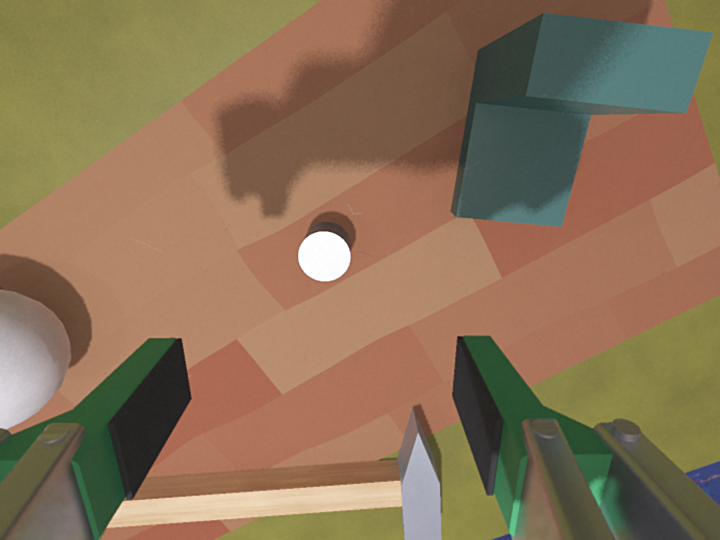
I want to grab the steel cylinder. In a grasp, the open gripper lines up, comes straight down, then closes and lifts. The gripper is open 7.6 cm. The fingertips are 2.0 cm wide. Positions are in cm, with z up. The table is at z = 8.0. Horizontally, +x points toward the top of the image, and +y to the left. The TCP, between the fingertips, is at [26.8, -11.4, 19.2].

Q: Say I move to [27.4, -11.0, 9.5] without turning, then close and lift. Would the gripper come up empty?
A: No.

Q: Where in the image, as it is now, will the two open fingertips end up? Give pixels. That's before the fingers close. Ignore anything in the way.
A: [251, 248] and [403, 247]
